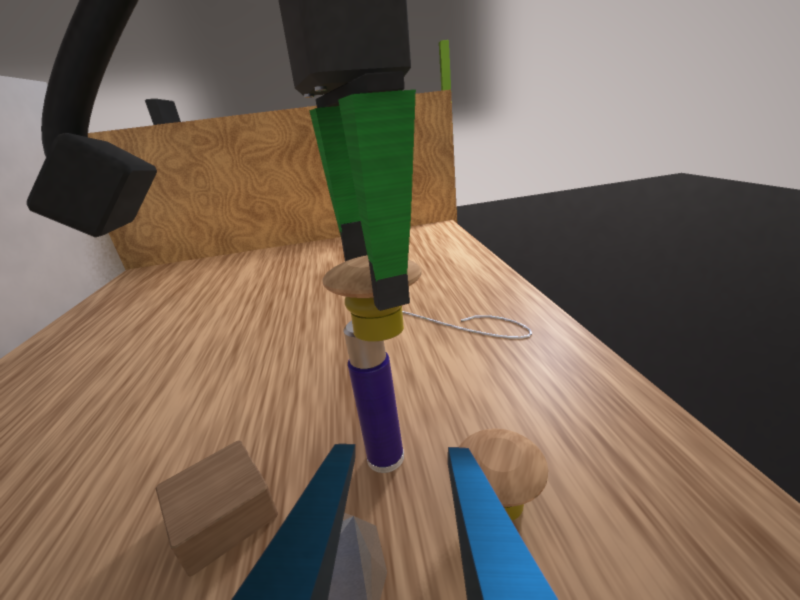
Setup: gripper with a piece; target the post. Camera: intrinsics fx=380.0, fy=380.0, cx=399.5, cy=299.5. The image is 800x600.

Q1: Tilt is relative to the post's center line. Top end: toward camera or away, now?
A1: away
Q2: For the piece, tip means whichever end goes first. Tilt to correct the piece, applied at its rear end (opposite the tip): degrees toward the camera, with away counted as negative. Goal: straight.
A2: 4.9°
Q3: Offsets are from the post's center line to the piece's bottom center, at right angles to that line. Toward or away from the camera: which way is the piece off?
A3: Toward the camera
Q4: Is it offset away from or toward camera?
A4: Toward
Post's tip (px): (362, 324)
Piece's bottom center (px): (378, 330)
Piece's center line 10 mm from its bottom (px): (377, 315)
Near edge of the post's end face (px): (363, 332)
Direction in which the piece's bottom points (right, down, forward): [0.09, 0.93, 0.35]
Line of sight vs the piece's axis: 65.1°
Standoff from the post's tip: 3 mm
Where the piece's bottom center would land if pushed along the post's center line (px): (379, 333)
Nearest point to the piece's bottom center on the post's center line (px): (361, 321)
